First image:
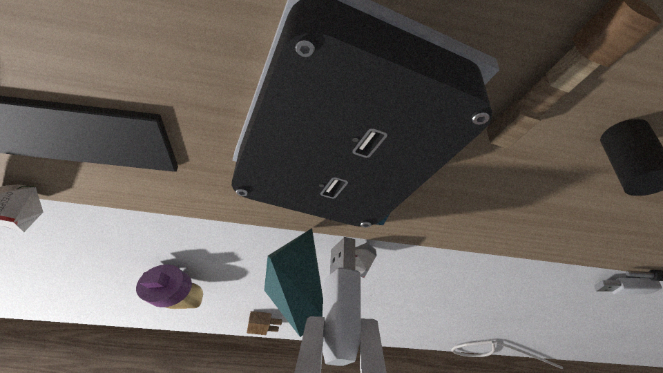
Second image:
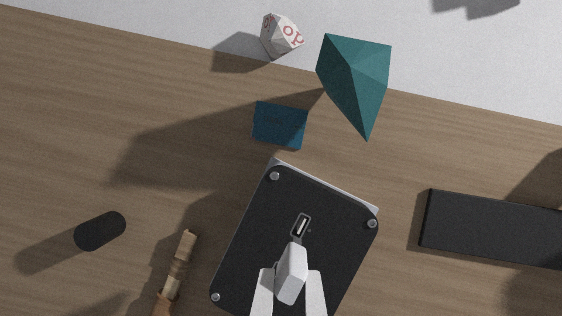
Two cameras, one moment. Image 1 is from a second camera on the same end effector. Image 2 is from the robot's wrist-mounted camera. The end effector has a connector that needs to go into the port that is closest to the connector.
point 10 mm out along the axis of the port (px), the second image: (300, 231)
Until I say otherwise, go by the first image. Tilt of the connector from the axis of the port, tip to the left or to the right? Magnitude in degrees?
0°
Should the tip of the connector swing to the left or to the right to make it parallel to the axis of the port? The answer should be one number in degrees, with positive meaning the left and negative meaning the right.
0
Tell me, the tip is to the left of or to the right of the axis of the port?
right
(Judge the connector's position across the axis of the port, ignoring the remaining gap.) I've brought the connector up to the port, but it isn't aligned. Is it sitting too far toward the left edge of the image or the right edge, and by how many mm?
The right edge, 4.4 mm
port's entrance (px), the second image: (300, 226)
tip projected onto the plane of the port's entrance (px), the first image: (344, 184)
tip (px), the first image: (342, 244)
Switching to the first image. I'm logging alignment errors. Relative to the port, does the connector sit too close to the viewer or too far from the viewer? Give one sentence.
It sits too close to the viewer.
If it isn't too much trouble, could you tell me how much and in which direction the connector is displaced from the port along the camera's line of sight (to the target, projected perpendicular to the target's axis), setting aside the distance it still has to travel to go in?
2.7 mm toward the camera
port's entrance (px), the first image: (333, 188)
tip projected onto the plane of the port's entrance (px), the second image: (292, 230)
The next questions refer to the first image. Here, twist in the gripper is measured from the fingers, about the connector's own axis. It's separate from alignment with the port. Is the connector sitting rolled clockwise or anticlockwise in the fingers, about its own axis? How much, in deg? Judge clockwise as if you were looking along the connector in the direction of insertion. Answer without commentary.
clockwise, 24°
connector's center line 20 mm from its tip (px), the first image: (341, 298)
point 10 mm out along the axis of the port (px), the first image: (332, 209)
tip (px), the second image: (291, 248)
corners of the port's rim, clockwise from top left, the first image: (334, 178), (346, 182), (333, 197), (322, 194)
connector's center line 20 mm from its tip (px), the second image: (291, 266)
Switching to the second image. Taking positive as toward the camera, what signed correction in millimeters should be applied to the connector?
+2.4 mm
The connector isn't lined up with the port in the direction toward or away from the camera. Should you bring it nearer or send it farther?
Nearer
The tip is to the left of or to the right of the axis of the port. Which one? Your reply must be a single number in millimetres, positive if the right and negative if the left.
-4.6
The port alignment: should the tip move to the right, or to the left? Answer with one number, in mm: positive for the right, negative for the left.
+4.6
